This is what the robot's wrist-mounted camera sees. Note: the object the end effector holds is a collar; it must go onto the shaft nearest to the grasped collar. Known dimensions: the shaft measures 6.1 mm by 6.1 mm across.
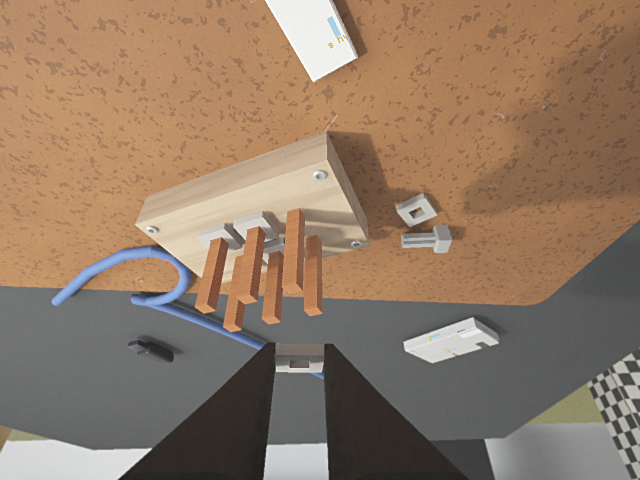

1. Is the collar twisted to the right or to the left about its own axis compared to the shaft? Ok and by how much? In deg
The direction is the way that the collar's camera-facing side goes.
Right, 26°
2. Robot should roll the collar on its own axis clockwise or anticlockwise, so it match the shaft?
anticlockwise
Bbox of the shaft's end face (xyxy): [281, 283, 302, 294]
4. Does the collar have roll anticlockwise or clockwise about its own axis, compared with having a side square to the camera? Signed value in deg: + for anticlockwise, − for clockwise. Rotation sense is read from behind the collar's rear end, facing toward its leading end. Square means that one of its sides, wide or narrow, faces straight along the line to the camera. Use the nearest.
0
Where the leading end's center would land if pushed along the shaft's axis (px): [301, 287]
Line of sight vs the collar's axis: 69°
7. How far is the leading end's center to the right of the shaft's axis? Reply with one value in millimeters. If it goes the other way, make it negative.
3.5
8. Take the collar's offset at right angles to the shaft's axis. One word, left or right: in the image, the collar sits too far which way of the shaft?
right
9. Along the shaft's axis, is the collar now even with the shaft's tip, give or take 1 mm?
No
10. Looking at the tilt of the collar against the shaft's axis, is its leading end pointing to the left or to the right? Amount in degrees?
0°
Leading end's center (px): [299, 352]
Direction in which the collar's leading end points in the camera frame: [-0.01, -0.78, 0.63]
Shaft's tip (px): [292, 289]
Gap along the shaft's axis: 25.2 mm
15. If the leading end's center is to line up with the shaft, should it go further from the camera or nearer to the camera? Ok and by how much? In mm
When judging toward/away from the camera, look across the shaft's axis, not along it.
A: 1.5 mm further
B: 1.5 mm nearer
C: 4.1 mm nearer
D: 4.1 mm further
A
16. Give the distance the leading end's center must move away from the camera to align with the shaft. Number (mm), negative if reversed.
1.5
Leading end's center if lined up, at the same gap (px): [289, 353]
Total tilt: 0°
